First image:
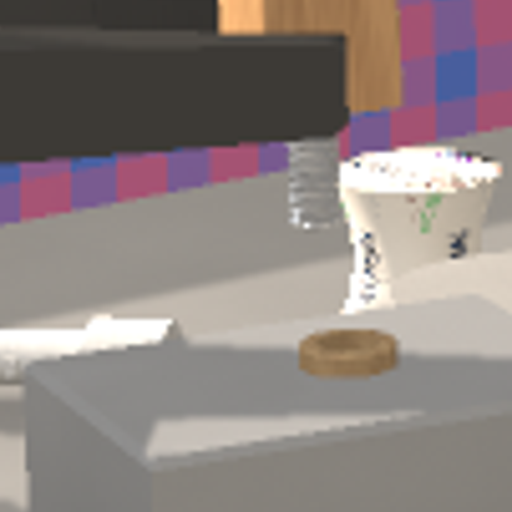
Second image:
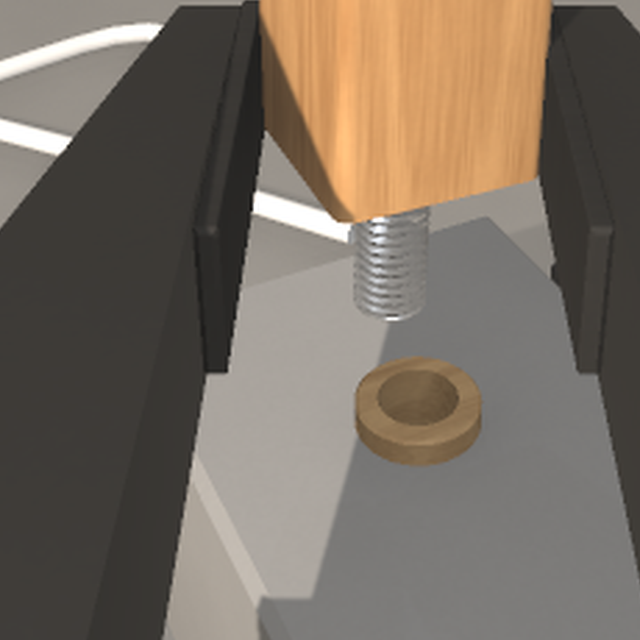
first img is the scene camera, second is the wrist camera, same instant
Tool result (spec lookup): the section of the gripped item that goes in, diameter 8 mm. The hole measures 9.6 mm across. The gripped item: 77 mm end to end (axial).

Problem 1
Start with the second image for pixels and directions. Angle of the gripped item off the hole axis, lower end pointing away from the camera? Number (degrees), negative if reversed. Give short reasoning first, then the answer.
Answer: If it were straight, the gripped item would be seen about 52° from end-on
It's seen about 52° from end-on
Its upper end leans 52 - 52 = 0°
Answer: 0
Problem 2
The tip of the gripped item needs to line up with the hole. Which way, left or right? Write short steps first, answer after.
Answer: Lower end at [389, 300], hole at [418, 396]
Gap along the axis ≈ 17.8 mm
Pushed straight in, it lands at [389, 424]
Its miss has a component of 28.1 px left
Scale that way ≈ 8.63 px/mm
Offset = 28.1 / 8.63 = 3.3 mm
Answer: Right
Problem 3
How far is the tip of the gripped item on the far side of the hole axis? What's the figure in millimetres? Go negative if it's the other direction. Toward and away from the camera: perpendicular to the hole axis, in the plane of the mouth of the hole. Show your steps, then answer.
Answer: The second image: lower end at [389, 300], hole at [418, 396]
The first image: lower end at [315, 222], hole at [348, 341]
Let g be the gap along the axis, d the offset away from the second image's camera, and s the offset to the right in the second image
s ≈ -3.3 mm
In the second image it looks 10.1 mm out along the axis: 0.74 g + 0.67 d + 0.01 s = 10.1
In the first image it looks -4.3 mm across the axis (right is positive): 1.0 d - 0.09 s = -4.3
Solving: g = 17.9 mm, d = -4.6 mm
Answer: -4.6
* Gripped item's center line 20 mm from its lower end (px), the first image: [311, 95]
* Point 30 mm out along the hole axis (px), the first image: [342, 149]
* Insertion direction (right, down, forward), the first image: [0.02, 0.98, 0.20]
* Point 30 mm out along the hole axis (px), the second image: [419, 182]
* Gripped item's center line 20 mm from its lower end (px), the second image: [395, 141]
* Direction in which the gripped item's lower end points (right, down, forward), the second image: [-0.03, 0.88, 0.47]
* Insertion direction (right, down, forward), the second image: [0.01, 0.88, 0.47]
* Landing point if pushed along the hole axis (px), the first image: [319, 335]
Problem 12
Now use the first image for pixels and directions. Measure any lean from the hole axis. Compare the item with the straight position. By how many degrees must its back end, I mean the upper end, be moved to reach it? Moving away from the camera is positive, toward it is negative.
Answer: +2°
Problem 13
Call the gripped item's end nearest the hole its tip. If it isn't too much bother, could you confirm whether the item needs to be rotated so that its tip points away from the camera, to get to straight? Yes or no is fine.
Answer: No
